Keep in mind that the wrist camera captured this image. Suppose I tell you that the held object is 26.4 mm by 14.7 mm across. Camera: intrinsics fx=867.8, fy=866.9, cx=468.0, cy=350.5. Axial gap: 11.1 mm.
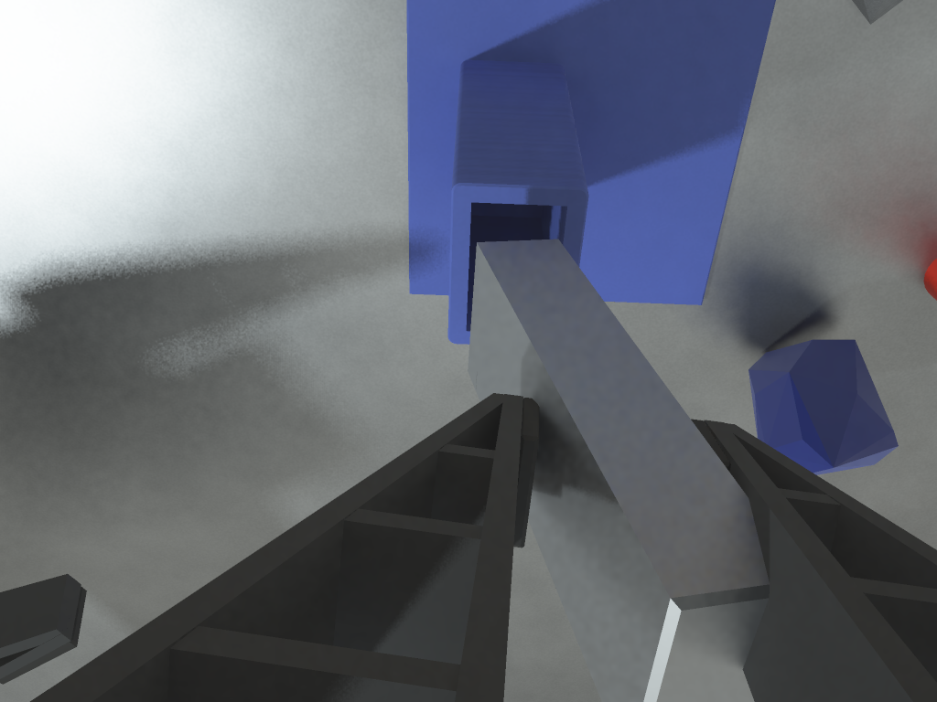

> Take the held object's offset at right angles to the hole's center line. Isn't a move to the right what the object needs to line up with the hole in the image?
Yes
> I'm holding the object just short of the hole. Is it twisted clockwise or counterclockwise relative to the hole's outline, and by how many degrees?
Clockwise, 2.1 degrees.
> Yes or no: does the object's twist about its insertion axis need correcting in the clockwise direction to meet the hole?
No
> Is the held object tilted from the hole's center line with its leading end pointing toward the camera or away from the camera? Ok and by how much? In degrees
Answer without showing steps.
Away, 4.5 deg
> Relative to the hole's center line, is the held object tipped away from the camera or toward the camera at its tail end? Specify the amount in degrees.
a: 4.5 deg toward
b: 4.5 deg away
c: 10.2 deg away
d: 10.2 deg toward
a
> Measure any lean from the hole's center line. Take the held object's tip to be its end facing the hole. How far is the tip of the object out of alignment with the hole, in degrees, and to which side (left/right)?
14.1 degrees, left
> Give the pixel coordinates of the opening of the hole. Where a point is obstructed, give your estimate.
(514,271)
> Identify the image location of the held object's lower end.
(510,304)
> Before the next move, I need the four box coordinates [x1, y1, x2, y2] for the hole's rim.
[466, 202, 567, 334]
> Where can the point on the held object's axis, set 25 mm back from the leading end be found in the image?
(551,380)
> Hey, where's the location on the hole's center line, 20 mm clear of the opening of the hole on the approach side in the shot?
(516,334)
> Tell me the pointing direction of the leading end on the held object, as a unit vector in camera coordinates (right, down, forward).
[-0.22, -0.52, 0.82]
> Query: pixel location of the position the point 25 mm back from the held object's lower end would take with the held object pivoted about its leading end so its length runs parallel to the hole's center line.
(513,394)
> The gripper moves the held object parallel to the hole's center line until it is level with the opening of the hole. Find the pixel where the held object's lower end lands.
(509,271)
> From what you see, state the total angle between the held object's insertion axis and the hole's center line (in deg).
14.8 deg
